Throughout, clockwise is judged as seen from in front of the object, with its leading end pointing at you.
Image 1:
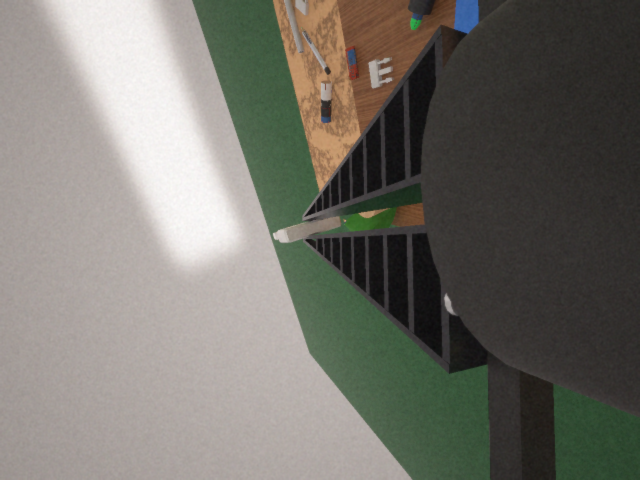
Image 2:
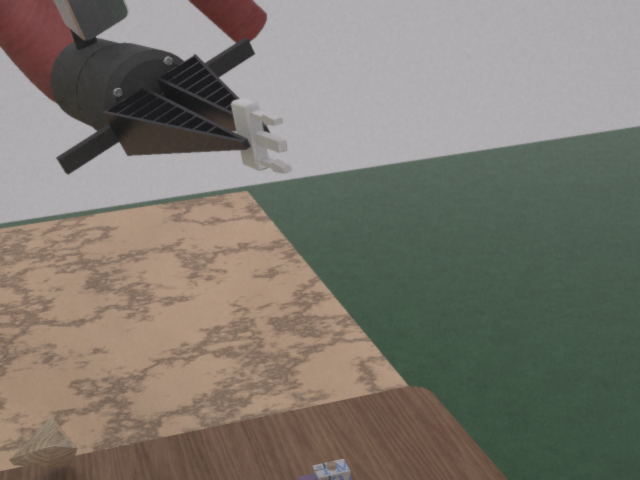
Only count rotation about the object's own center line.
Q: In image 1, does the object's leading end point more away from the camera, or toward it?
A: away
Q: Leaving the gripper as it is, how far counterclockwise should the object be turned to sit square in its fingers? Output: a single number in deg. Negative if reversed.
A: +16
